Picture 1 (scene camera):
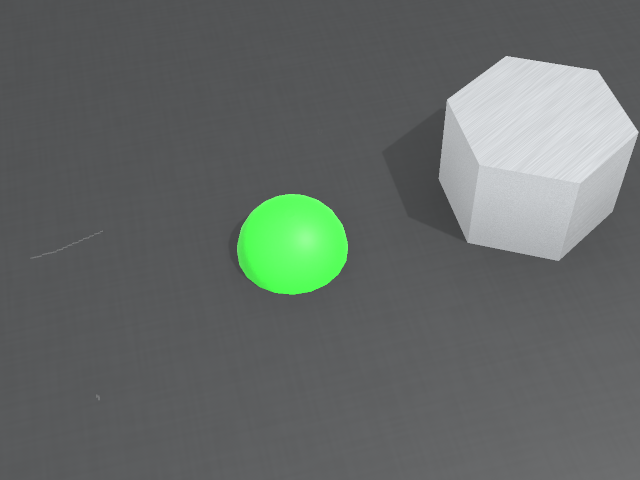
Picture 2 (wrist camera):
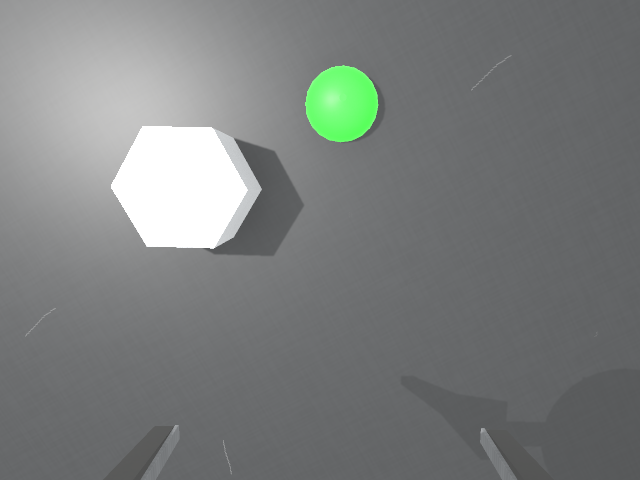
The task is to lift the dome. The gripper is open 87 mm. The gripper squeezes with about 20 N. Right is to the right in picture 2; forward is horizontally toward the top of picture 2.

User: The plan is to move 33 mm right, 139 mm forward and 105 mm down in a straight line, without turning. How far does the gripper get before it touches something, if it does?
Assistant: All the way
